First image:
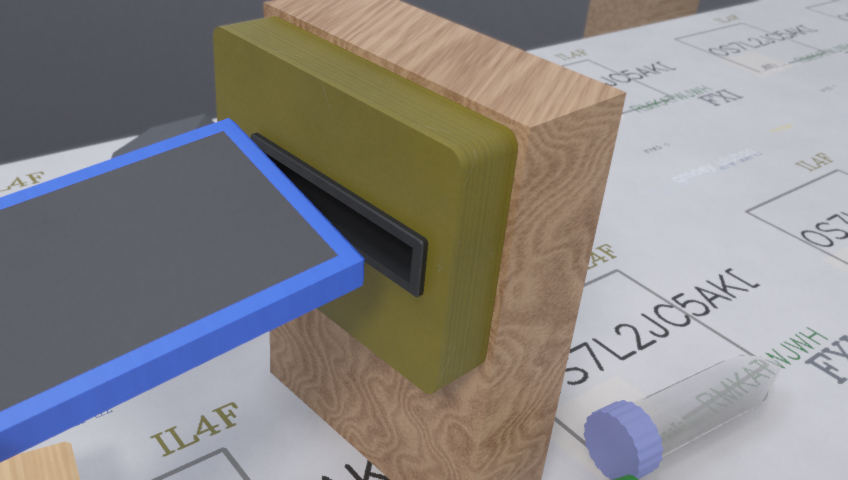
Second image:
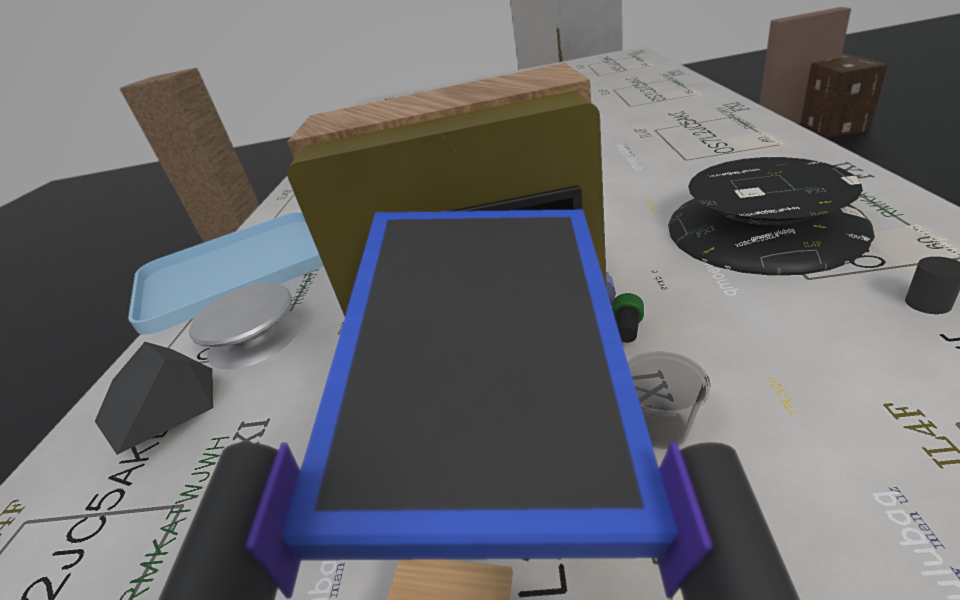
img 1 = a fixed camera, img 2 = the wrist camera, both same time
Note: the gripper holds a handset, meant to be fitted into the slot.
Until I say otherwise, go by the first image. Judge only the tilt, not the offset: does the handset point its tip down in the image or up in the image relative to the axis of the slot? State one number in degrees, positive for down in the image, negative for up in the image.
-3
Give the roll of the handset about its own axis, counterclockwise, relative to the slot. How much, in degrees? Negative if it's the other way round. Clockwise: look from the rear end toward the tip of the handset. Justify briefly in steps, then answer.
Across its tip, its midline runs from x=235, y=131 to x=364, y=268
Matched to the slot, that would run from x=237, y=145 to x=363, y=253
So it's rolled about 9° clockwise
Answer: -9
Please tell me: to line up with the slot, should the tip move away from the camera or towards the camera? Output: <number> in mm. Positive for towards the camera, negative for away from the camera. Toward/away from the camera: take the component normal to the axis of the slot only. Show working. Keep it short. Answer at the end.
The first image: tip at x=294, y=194, slot at x=327, y=210
The second image: tip at x=479, y=221, slot at x=479, y=230
Let g be the gap along the axis, d the offset away from the first image's camera, and s the offset downward in the first image
s ≈ -6.7 mm
In the first image it looks 6.3 mm out along the axis: 0.84 g + 0.54 d + 0.01 s = 6.3
In the second image it looks 0.5 mm across the axis (right is positive): -0.8 d + 0.6 s = 0.5
Solving: g = 11.2 mm, d = -5.6 mm
Answer: -5.6
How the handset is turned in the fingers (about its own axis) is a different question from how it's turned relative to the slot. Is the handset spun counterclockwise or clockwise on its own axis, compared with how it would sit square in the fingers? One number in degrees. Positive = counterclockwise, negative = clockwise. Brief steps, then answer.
Across its tip, its midline runs from x=235, y=131 to x=364, y=268
Square in the fingers, that would run from x=235, y=130 to x=364, y=270
So it's rolled about 1° counterclockwise
Answer: 1
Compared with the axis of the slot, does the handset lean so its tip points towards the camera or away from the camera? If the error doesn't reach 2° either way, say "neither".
Towards
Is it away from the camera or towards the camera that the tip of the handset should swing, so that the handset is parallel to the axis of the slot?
Away
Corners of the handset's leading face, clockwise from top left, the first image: x=234, y=121, x=364, y=258, x=363, y=277, x=236, y=140
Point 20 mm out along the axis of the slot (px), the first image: x=265, y=233
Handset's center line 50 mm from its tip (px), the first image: x=104, y=272
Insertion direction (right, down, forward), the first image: [0.72, -0.32, 0.61]
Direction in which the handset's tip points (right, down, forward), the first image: [0.79, -0.38, 0.47]
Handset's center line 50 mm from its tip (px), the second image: x=479, y=335
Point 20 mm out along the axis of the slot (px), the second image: x=484, y=258
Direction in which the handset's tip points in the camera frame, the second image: [0.00, -0.67, 0.75]
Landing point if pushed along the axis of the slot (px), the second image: x=476, y=207
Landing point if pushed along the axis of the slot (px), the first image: x=329, y=182
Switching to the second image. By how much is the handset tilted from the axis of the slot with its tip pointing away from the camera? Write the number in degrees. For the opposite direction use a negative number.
-8
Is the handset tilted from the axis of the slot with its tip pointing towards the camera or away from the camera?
Towards
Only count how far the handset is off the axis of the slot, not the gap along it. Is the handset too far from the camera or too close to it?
Too close to the camera, by 8.6 mm.
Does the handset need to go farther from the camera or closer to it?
Farther from the camera, by 8.6 mm.
